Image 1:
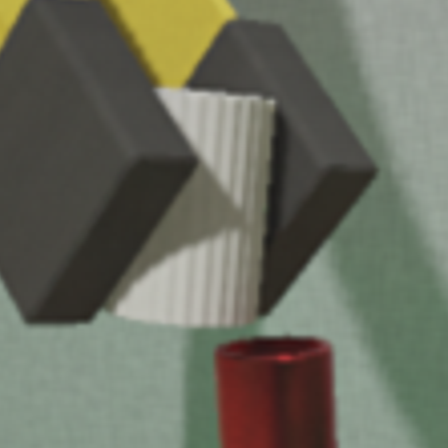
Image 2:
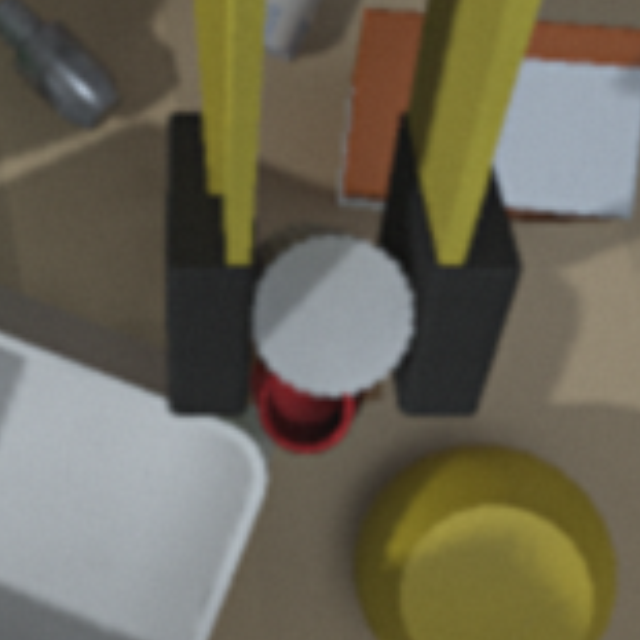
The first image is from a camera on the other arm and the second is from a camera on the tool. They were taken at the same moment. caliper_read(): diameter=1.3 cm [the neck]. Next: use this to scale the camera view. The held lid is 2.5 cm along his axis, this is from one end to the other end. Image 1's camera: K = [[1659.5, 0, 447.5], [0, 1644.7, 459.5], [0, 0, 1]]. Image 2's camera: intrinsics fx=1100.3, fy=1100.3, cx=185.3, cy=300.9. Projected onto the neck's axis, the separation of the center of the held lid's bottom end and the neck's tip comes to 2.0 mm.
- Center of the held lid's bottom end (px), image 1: (178, 313)
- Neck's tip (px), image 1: (273, 345)
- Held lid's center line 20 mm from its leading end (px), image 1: (191, 137)
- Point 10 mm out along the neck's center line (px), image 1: (268, 254)
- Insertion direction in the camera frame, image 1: [0.03, 0.96, 0.26]
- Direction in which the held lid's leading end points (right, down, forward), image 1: [-0.11, 0.97, 0.22]
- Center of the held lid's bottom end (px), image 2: (307, 289)
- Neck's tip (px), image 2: (305, 407)
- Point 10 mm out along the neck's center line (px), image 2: (304, 419)
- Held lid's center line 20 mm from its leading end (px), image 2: (326, 310)
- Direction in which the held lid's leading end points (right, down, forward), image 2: [0.00, -0.13, 0.99]
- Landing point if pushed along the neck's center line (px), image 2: (307, 288)
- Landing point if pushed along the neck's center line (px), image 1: (179, 330)
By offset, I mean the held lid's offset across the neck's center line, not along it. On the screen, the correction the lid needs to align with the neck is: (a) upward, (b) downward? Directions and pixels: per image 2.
(b) downward
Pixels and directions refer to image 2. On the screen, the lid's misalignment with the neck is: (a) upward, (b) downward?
(a) upward
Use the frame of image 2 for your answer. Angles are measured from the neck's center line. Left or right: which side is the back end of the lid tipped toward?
Right
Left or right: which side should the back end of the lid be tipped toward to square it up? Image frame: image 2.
Left
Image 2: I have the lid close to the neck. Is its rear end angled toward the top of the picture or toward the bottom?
Bottom
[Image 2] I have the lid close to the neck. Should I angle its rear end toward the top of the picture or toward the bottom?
Top
